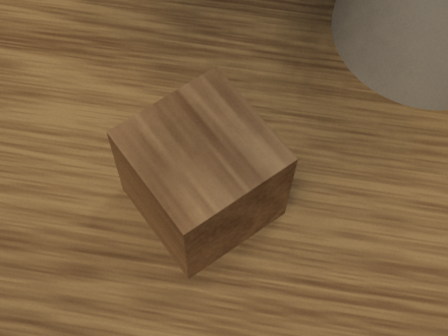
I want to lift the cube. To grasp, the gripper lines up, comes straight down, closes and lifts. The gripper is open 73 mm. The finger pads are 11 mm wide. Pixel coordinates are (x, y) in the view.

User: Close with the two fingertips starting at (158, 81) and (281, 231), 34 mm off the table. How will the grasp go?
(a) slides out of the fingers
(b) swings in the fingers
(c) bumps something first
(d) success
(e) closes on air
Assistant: d
